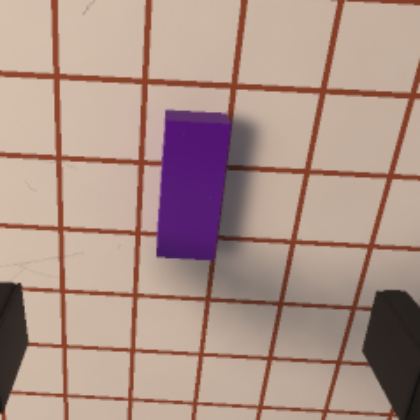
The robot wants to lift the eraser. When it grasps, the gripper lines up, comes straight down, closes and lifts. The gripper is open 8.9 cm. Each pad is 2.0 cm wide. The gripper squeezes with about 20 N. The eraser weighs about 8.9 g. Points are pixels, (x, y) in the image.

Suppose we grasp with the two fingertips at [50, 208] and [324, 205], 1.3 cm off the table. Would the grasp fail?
Yes.
